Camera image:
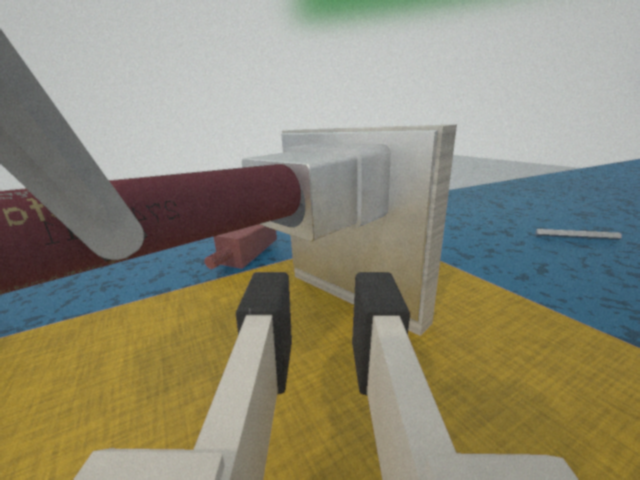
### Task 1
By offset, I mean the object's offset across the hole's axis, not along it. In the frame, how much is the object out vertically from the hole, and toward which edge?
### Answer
2.6 mm, toward the top edge
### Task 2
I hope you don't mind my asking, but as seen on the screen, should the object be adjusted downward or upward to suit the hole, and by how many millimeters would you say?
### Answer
Downward, 2.6 mm
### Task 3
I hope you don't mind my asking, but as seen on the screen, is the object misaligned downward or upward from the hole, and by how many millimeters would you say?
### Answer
Upward, 2.6 mm
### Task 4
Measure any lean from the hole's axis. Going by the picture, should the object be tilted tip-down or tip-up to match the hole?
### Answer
tip-up
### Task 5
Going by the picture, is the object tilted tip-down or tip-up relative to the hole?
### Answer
tip-down
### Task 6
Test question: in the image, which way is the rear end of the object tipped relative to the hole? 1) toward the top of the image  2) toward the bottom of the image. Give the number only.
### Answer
1
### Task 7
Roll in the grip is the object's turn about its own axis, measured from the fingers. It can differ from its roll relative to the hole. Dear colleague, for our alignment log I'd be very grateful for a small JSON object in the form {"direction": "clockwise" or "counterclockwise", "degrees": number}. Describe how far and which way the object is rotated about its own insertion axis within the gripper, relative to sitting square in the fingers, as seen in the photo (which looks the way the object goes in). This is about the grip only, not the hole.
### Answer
{"direction": "counterclockwise", "degrees": 9}
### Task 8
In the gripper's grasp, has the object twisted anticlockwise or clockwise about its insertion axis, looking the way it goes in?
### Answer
Anticlockwise
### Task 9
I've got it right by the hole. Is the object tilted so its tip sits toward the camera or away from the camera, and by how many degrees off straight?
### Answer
Tip away from the camera, 5°
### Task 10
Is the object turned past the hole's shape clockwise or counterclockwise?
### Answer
counterclockwise
